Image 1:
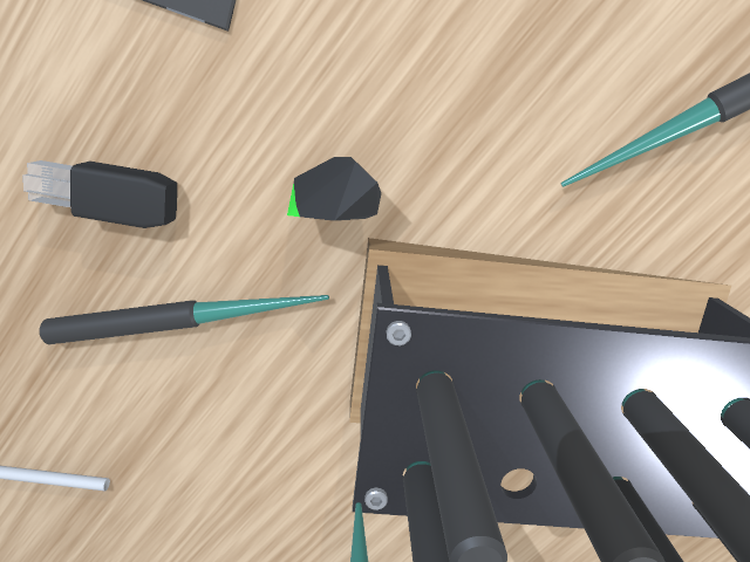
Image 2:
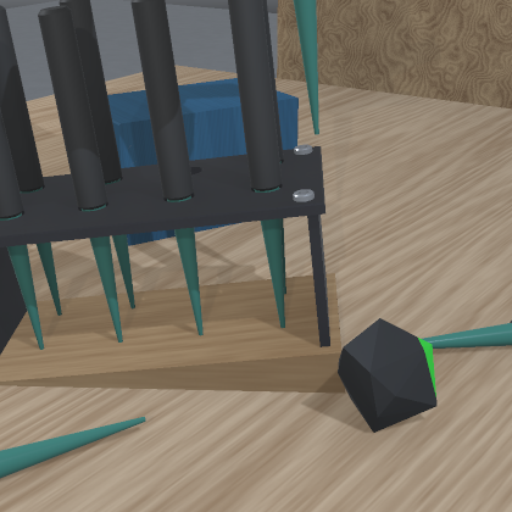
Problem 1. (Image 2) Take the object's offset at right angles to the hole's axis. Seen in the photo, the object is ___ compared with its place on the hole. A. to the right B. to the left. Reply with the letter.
A
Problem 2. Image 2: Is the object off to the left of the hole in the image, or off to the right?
It's off to the right.
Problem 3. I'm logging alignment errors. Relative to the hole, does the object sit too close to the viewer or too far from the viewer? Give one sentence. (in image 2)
It sits too far from the viewer.
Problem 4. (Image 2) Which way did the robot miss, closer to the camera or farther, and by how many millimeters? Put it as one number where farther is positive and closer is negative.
+2.4 mm
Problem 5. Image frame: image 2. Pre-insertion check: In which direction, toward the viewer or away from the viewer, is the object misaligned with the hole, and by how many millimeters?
Away from the viewer, 2.4 mm
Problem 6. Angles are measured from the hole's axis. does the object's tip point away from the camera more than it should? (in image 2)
yes
